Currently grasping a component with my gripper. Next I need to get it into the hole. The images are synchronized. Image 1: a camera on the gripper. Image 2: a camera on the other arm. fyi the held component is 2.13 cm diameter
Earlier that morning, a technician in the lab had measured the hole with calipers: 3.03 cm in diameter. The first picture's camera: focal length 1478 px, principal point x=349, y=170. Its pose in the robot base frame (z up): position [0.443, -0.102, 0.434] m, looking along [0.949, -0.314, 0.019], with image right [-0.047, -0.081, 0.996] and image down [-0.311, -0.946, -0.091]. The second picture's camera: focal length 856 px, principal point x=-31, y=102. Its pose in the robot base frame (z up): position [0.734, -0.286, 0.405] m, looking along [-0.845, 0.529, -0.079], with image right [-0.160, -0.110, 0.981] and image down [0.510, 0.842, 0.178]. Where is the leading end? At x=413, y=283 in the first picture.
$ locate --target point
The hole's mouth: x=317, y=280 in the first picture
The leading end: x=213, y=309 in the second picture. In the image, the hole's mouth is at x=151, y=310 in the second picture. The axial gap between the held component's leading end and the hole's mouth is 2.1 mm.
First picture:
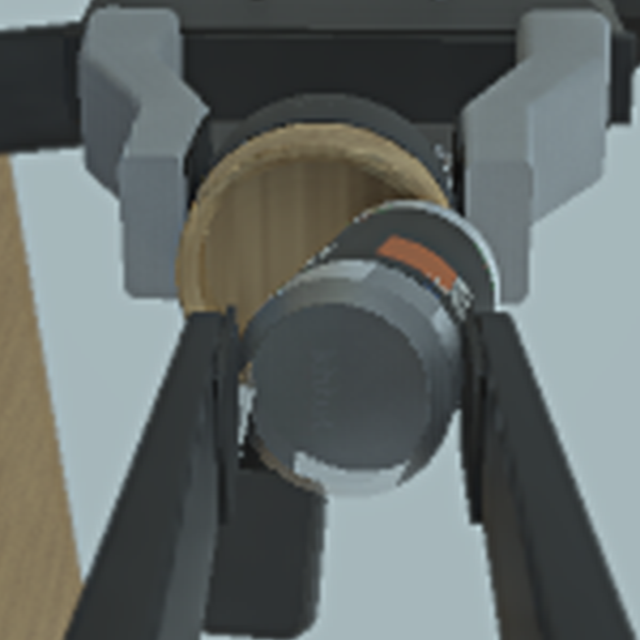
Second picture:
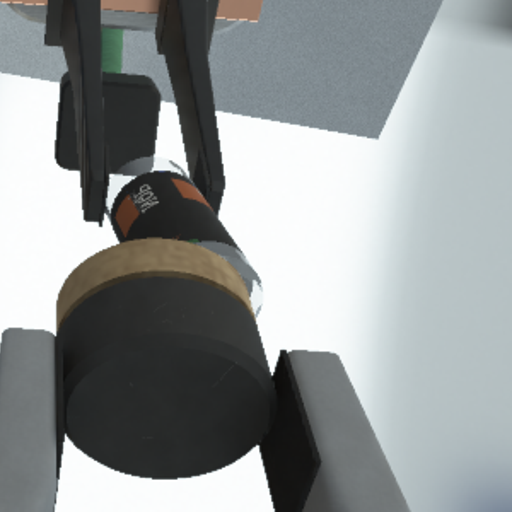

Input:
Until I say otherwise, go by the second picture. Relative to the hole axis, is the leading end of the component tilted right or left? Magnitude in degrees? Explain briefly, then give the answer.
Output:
Leading end at x=213, y=309
30 mm back along its center line: x=165, y=228
If it were straight, that would be at x=190, y=209
The difference has a component of 27.7 px left
At about 4.65 px/mm, that's 27.7 / 4.65 = 6.0 mm
Its tail end leans asin(6.0 / 30) = 12° that way, so its leading end points right
Answer: Right, 12°

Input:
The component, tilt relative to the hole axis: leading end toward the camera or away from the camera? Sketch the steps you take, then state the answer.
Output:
Leading end at x=213, y=309
30 mm back along its center line: x=165, y=228
If it were straight, that would be at x=190, y=209
The difference has a component of 12.4 px away from the camera
At about 3.54 px/mm, that's 12.4 / 3.54 = 3.5 mm
Its tail end leans asin(3.5 / 30) = 7° that way, so its leading end points toward the camera
Answer: Toward

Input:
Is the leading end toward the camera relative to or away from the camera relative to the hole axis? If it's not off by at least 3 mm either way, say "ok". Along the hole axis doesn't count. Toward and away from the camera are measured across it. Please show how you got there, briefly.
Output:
The second picture: leading end at x=213, y=309, hole at x=151, y=310
The first picture: leading end at x=413, y=283, hole at x=317, y=280
Let g be the gap along the axis, d the offset away from the second picture's camera, and s the offset to the right in the second picture
s ≈ 11.3 mm
In the second picture it looks -1.0 mm out along the axis: 0.71 g - 0.7 d + 0.03 s = -1.0
In the first picture it looks -1.4 mm out along the axis: 0.39 g - 0.91 d + 0.13 s = -1.4
Solving: g = 2.1 mm, d = 4.1 mm
Answer: Away
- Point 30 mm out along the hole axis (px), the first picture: x=300, y=391
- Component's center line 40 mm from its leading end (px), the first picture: x=350, y=375
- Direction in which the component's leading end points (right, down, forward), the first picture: [0.19, -0.15, 0.97]
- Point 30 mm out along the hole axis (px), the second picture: x=136, y=209
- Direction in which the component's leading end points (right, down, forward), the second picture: [0.09, 0.38, -0.92]
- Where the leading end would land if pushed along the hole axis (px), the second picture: x=215, y=317
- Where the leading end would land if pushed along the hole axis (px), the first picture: x=413, y=276

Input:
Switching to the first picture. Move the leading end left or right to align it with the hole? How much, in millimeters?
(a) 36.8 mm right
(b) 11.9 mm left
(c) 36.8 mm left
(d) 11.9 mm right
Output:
b
